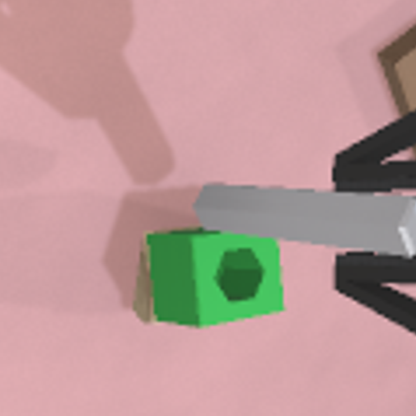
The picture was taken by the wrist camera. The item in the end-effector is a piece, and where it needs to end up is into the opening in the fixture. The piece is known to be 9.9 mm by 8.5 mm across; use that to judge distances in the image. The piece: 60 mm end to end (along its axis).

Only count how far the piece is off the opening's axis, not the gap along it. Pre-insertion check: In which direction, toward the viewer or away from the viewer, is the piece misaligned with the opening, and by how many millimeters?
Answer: Toward the viewer, 6 mm
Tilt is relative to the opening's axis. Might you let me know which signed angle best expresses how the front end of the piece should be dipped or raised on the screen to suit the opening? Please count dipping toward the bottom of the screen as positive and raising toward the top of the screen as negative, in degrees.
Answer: +4°
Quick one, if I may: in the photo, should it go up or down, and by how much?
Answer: Down, 13 mm
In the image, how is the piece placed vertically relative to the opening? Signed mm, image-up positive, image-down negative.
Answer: +13 mm
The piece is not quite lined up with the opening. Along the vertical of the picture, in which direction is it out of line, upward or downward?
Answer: Upward
